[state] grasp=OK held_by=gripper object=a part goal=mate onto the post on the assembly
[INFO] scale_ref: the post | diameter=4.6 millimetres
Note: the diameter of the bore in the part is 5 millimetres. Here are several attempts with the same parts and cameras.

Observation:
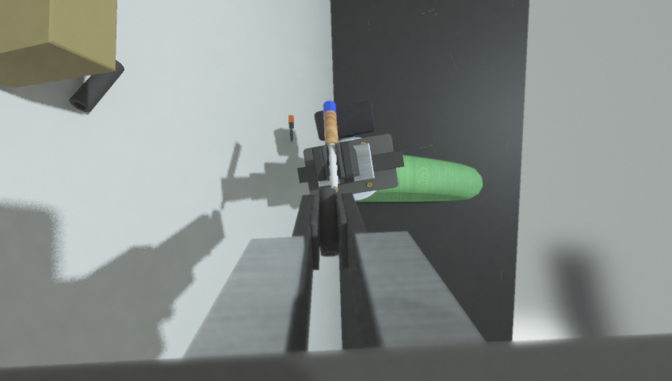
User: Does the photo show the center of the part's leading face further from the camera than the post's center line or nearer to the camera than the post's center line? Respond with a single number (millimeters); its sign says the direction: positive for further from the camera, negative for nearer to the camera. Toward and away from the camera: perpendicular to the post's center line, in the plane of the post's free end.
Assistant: -1.5
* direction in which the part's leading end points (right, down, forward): [-0.04, -0.87, 0.50]

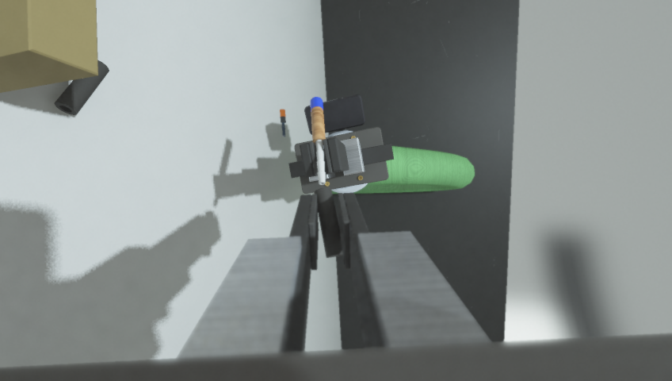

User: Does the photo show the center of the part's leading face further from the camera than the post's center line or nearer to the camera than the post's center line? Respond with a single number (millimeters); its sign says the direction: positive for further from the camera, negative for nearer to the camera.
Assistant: -5.1
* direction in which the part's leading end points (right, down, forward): [-0.19, -0.92, 0.35]

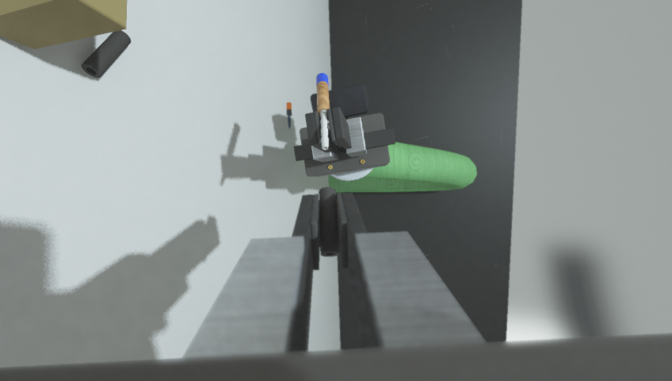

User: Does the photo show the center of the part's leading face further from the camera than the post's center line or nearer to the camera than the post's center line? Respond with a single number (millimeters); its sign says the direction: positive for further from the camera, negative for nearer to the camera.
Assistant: 0.0
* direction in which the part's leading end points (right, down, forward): [-0.04, -0.87, 0.50]

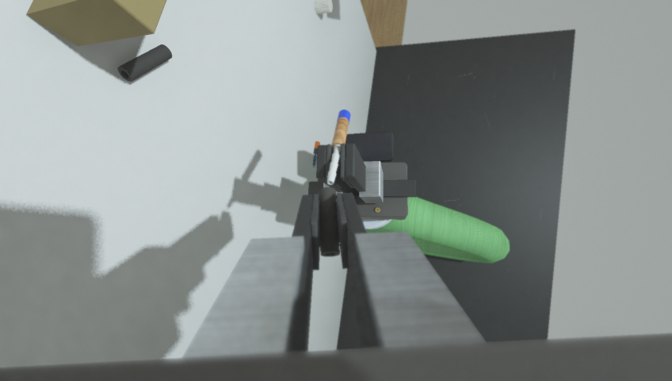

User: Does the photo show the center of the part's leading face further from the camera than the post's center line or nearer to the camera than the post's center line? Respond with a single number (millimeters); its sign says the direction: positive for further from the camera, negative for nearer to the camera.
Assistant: 3.0
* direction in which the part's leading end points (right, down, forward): [-0.04, -0.87, 0.50]

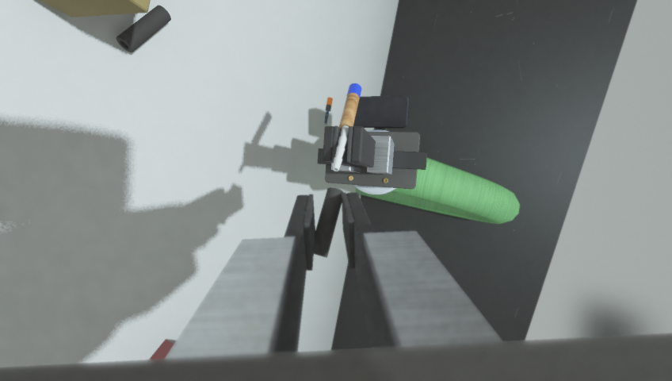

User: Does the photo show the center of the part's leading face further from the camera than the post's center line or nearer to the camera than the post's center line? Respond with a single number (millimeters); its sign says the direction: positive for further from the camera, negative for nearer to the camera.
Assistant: 2.2
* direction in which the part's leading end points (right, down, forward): [0.26, -0.92, 0.28]

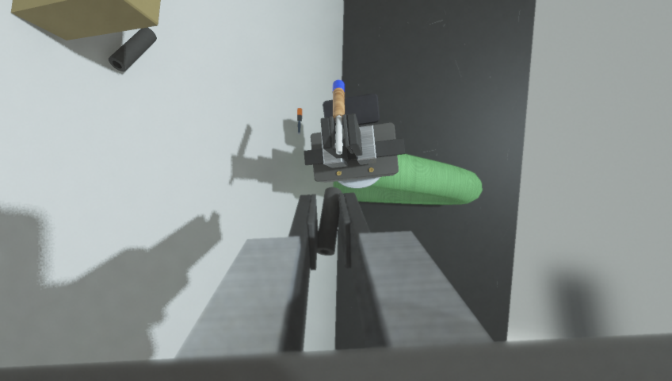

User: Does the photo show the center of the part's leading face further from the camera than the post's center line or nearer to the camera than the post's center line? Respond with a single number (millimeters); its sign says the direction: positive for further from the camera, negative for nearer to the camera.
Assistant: -1.1
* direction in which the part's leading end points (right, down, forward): [0.12, -0.81, 0.57]
